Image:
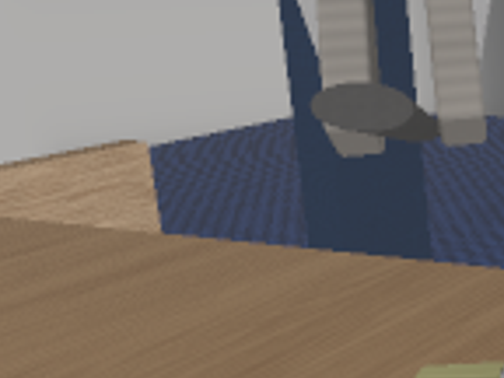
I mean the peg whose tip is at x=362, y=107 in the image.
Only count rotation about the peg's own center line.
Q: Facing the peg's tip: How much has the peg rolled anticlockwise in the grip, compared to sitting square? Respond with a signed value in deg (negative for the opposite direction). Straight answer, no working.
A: -8
